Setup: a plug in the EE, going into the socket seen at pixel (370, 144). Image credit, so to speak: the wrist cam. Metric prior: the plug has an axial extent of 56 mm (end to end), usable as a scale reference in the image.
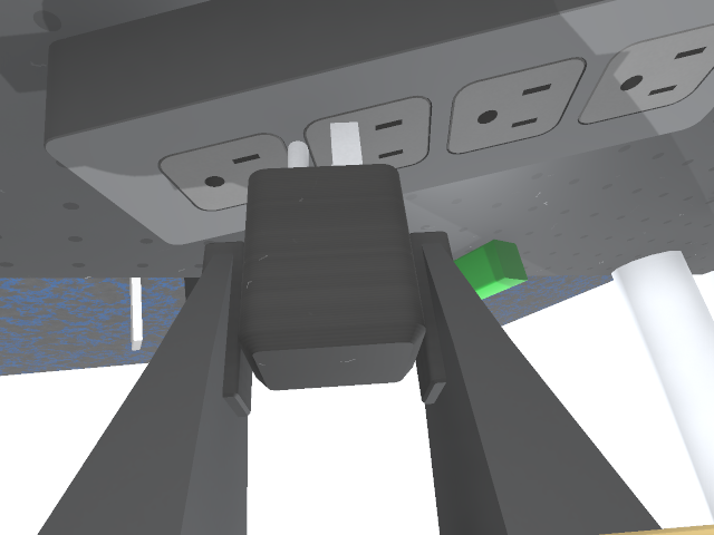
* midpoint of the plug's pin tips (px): [322, 146]
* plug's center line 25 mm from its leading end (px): [327, 229]
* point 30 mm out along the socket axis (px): [395, 248]
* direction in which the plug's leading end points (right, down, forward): [-0.07, -0.85, 0.52]
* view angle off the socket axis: 55 degrees
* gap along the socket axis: 4 mm
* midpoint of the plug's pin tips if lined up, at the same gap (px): [373, 157]
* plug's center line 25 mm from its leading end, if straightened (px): [340, 239]
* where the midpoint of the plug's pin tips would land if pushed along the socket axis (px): [319, 132]

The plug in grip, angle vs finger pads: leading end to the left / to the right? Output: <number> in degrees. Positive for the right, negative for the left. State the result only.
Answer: 0

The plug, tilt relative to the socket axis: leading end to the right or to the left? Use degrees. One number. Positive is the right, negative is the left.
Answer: 5

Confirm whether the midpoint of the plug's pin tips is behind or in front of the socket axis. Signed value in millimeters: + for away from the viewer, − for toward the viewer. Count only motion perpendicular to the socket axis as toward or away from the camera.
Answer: -10

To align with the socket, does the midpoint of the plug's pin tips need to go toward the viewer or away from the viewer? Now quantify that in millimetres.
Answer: 10 mm away

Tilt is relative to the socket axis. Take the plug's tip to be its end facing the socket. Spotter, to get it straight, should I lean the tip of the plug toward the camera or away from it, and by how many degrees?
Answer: Toward the camera, 12°

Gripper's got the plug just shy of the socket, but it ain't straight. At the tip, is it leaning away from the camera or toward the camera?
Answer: Away

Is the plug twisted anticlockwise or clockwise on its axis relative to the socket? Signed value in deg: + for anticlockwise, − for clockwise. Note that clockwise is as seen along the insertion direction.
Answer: -10

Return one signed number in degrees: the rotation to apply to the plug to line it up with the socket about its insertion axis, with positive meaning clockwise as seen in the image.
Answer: -10
